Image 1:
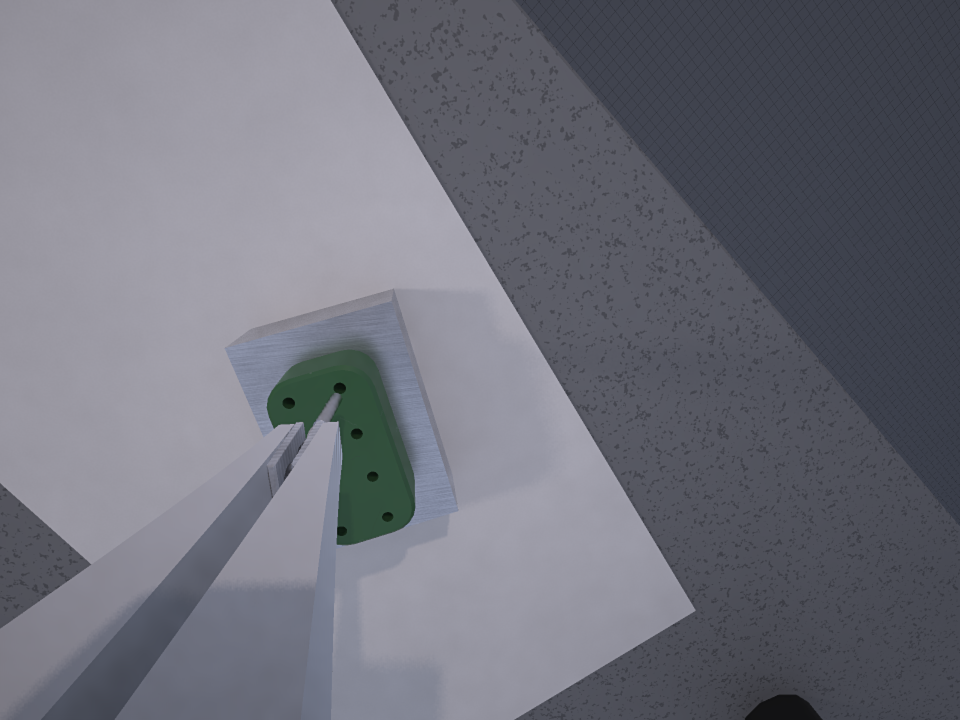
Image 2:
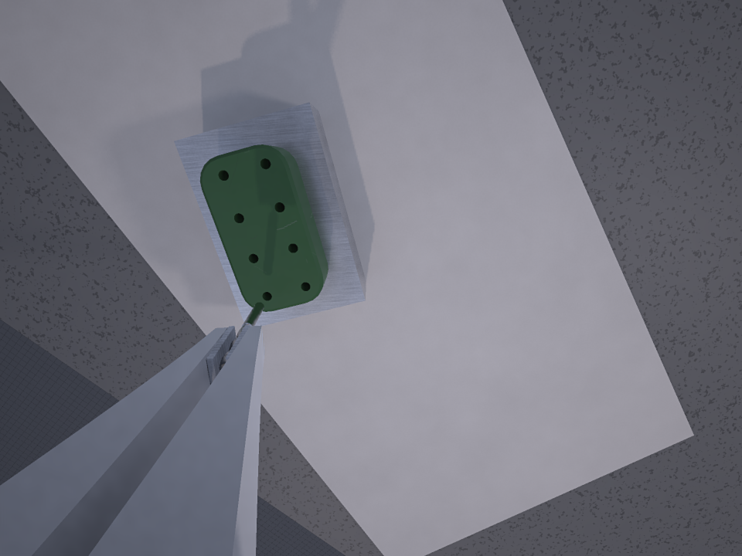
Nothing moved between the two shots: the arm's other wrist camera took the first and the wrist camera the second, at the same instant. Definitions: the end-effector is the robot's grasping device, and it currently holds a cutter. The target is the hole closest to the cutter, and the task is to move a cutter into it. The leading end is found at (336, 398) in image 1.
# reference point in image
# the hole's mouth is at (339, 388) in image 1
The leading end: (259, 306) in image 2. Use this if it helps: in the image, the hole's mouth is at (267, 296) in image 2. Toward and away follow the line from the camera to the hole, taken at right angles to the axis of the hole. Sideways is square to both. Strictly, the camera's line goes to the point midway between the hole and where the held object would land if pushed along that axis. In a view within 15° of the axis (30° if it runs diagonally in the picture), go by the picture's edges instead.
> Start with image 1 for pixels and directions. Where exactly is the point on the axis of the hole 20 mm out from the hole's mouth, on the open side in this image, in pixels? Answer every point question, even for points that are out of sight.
(332, 407)

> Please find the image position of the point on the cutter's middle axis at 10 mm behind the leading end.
(330, 408)

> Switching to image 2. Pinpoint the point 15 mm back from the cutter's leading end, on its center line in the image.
(252, 318)

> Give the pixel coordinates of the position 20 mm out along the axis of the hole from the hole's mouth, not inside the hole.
(255, 311)

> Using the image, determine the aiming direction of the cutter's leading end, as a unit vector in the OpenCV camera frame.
[-0.07, -0.29, 0.96]

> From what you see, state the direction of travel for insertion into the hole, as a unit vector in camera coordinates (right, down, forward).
[0.00, -0.29, 0.96]

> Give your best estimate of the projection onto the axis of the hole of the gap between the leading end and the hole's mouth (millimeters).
12

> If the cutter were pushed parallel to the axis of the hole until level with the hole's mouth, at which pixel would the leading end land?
(266, 297)

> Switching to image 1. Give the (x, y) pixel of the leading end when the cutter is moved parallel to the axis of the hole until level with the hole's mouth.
(340, 387)

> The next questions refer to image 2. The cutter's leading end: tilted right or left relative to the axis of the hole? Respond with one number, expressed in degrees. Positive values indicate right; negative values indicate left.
-4

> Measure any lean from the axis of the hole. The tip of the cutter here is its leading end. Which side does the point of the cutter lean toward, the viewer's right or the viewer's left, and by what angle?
The viewer's left, 4°

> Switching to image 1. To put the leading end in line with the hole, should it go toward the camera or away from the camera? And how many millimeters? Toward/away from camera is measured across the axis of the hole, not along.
1 mm away
